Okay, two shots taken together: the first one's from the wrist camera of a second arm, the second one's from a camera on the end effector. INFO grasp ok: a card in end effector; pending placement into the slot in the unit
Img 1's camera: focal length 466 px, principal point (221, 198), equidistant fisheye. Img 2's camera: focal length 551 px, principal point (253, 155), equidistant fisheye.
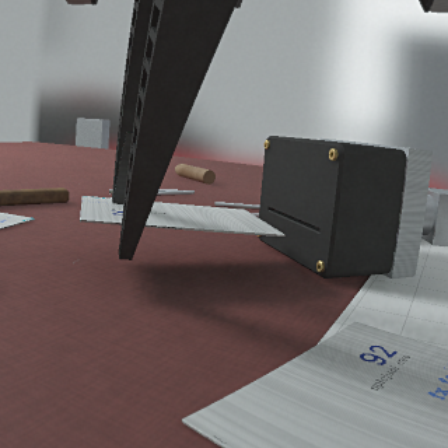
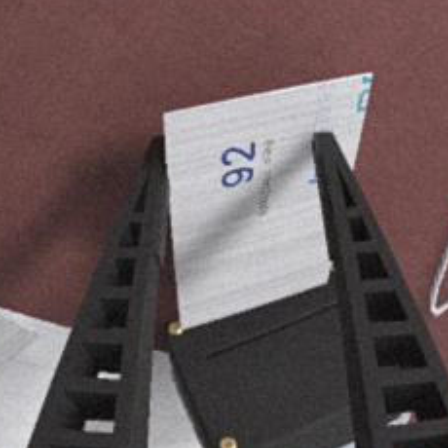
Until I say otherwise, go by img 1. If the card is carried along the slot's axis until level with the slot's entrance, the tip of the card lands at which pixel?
(297, 221)
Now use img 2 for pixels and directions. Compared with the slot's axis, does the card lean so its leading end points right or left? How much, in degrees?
Left, 5°
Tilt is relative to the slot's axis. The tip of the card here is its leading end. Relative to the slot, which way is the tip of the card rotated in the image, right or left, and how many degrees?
Left, 5 degrees
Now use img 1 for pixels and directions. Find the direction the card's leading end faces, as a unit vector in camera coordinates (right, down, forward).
[0.95, 0.09, 0.29]
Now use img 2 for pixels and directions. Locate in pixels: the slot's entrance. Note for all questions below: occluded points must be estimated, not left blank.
(273, 329)
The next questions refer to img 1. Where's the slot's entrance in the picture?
(291, 218)
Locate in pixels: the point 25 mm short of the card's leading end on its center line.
(213, 217)
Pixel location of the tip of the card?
(262, 221)
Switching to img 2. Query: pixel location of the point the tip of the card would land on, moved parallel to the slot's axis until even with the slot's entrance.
(258, 335)
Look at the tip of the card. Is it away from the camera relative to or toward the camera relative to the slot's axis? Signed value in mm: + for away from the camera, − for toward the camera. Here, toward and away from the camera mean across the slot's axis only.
-2.3
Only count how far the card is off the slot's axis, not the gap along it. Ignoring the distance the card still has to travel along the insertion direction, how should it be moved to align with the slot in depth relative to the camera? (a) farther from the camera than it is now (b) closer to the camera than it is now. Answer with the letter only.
a
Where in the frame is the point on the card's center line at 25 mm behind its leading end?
(260, 259)
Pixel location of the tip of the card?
(256, 305)
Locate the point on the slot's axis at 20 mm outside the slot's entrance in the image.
(273, 297)
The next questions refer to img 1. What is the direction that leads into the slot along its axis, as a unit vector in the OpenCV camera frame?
[0.94, 0.02, 0.35]
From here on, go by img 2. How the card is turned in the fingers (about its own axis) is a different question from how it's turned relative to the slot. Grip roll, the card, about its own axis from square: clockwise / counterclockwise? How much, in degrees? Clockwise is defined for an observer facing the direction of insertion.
Counterclockwise, 22°
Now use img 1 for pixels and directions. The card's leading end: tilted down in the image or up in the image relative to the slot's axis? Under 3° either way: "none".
Down
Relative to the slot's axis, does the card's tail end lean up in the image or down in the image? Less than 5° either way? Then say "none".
none
